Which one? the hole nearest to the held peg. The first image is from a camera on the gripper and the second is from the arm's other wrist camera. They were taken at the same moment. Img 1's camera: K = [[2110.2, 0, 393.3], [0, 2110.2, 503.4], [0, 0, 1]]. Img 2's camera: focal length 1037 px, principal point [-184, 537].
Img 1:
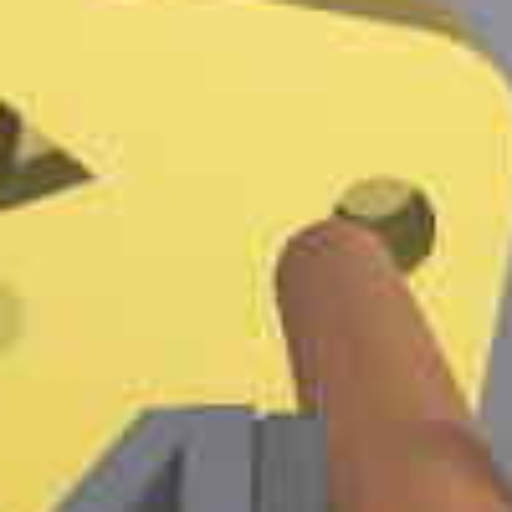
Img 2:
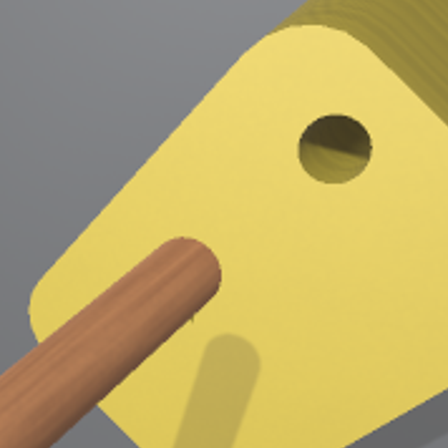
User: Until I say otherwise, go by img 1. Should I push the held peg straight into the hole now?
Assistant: Not yet. Tilt the held peg's tail end 3° to the left and 3° toward the bottom of the picture, pivoting on its tip. Shift the held peg 0.37 cm to the right and 0.27 cm toward the bottom of the picture. Then push it straight in.
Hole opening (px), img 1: [382, 229]
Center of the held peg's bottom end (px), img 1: [336, 280]
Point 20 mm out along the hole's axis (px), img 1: [396, 301]
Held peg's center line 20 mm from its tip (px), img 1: [364, 360]
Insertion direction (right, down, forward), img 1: [-0.05, -0.34, 0.94]
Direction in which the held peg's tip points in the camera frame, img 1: [-0.09, -0.30, 0.95]
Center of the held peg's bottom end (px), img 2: [185, 272]
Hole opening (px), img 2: [334, 149]
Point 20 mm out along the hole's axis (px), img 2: [253, 235]
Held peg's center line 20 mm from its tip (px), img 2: [76, 366]
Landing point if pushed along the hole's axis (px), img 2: [291, 164]
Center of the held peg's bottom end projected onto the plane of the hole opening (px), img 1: [328, 191]

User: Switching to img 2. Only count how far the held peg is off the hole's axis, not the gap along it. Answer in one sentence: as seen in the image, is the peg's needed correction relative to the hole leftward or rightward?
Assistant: Its needed correction is rightward.
